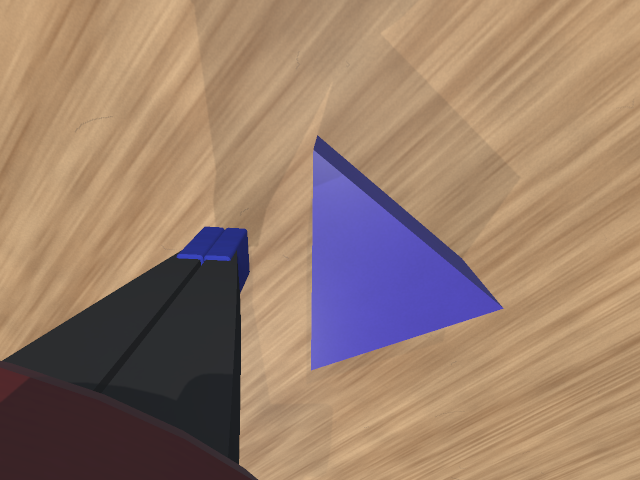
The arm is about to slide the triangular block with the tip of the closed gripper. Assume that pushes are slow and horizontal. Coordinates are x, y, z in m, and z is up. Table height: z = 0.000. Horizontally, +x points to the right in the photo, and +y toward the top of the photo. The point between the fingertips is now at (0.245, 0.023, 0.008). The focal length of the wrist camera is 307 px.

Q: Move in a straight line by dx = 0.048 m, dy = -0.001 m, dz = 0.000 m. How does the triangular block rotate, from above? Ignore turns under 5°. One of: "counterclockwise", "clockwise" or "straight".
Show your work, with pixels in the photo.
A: The push goes from (227, 250) to (346, 253).
In the photo, it goes mostly right.
The center of mass is at (370, 262). Projected to the push's height, it's at (367, 251).
The push's line passes through the center of mass.
Pushing right, through the center of mass, slides it with almost no turn.
Answer: straight
